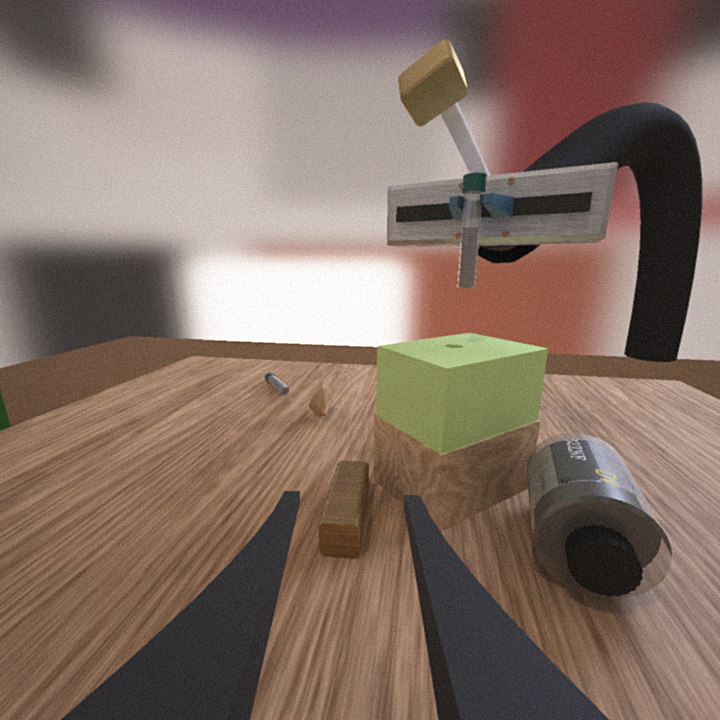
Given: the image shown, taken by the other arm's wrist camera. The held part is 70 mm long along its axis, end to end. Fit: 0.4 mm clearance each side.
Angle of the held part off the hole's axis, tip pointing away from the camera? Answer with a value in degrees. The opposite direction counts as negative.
0

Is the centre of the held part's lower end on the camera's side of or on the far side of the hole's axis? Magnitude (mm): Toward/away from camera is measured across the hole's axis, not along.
Can't tell exactly from this view: probably between 3.0 mm to the camera's side and 11.0 mm to the far side. I'd look again from closer, or from another side.

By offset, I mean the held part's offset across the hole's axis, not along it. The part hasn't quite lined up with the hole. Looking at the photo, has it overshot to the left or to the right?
It has overshot to the right.

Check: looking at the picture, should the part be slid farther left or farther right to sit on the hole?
Farther left
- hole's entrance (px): (454, 346)
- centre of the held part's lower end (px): (466, 288)
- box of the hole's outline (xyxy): [445, 344, 462, 348]
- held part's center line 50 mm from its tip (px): (472, 209)
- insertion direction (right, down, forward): [0.00, 0.96, 0.27]
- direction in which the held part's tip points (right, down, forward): [0.00, 0.96, 0.27]
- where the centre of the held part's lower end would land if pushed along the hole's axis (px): (461, 345)
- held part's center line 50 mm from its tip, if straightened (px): (472, 209)
